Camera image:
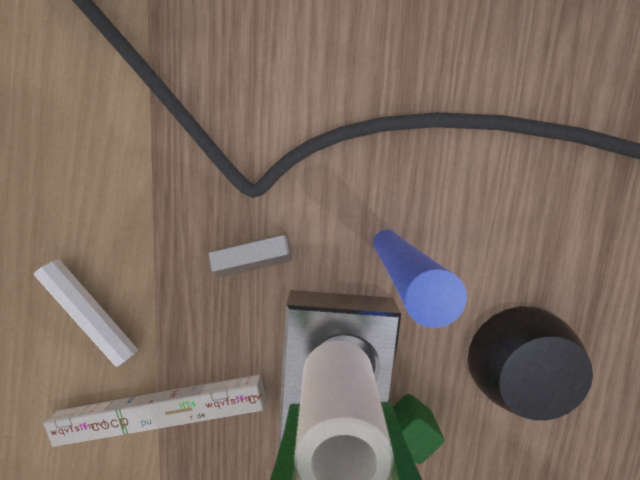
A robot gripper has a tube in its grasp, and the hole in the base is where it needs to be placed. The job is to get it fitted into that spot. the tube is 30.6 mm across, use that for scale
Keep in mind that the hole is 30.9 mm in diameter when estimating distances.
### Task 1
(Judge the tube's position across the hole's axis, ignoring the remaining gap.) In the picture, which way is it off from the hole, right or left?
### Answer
left
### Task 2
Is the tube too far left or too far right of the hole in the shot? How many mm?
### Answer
Left, 3 mm
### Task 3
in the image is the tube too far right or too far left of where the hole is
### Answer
too far left
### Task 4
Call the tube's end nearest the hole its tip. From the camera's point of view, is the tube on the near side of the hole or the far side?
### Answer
The near side.
